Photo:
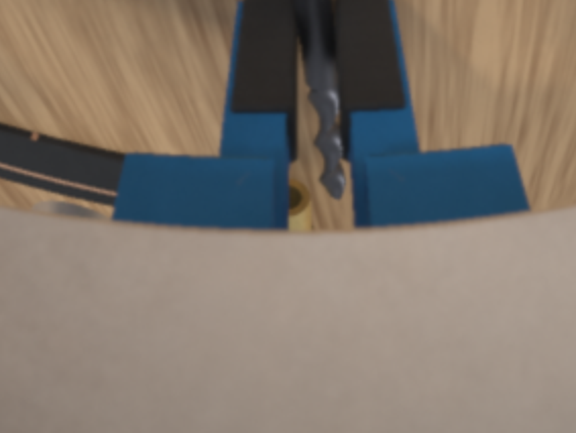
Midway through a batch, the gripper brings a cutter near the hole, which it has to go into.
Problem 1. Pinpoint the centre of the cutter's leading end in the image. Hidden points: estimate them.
(333, 190)

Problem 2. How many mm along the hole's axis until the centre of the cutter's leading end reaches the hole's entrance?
1.8 mm

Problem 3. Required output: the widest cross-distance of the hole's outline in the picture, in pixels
30 px

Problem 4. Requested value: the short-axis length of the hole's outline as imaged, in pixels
25 px

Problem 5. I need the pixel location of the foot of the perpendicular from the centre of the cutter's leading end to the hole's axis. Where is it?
(286, 193)

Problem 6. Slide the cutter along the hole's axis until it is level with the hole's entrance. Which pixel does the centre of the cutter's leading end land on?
(333, 193)

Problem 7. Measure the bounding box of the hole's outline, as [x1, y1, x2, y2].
[272, 185, 301, 209]

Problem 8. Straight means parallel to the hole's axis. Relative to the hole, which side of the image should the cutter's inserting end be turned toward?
Left

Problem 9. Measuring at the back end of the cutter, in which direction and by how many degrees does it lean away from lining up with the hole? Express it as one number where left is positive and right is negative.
+3°

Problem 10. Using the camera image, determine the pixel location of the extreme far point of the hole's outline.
(286, 185)

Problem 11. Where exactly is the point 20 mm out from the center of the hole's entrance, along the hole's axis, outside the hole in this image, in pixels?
(282, 153)

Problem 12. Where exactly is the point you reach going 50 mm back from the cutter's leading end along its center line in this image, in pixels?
(318, 55)

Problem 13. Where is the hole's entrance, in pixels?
(287, 197)

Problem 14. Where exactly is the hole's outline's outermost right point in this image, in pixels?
(302, 196)
